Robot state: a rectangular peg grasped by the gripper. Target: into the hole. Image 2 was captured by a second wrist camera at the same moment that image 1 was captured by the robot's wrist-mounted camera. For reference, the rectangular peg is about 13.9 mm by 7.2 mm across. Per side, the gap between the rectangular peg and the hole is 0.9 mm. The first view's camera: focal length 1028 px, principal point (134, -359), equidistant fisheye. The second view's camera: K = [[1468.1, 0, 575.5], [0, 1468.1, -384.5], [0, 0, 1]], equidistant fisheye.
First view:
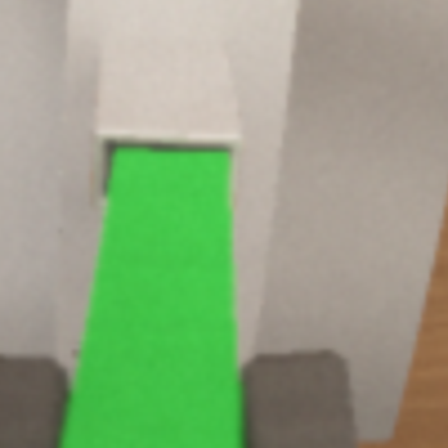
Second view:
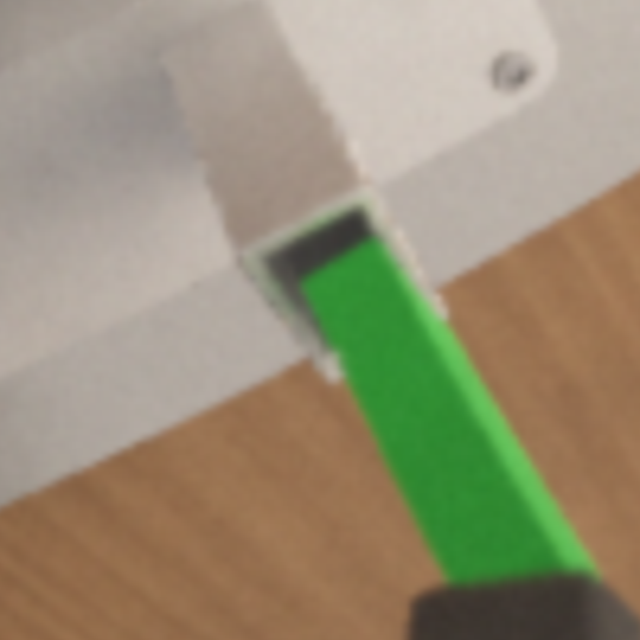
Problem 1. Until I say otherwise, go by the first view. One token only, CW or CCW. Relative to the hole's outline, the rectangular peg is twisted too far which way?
CCW
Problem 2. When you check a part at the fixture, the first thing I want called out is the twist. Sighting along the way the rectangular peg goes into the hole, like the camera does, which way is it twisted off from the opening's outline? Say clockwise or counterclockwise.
counterclockwise
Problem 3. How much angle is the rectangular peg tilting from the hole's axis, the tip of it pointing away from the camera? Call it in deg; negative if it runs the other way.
0.6
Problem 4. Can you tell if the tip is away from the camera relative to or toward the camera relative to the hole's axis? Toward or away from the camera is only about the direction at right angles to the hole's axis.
toward
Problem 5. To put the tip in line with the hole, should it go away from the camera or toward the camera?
away
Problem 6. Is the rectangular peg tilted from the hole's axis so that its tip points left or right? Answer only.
right
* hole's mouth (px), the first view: (165, 175)
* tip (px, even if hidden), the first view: (172, 173)
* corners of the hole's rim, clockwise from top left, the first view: (105, 142), (230, 147), (224, 206), (102, 201)
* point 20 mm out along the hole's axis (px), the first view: (169, 263)
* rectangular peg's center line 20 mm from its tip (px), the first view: (167, 262)
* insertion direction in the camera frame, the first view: [0.01, -0.01, 1.00]
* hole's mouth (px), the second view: (348, 292)
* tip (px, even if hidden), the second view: (376, 304)
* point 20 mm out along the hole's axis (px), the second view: (434, 460)
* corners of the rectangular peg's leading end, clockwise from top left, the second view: (308, 278), (371, 240), (439, 327), (381, 363)
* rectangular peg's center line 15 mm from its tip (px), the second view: (439, 422)
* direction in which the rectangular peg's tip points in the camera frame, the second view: [-0.42, -0.23, 0.88]
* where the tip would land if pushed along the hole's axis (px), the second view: (367, 288)
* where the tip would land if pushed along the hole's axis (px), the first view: (172, 165)
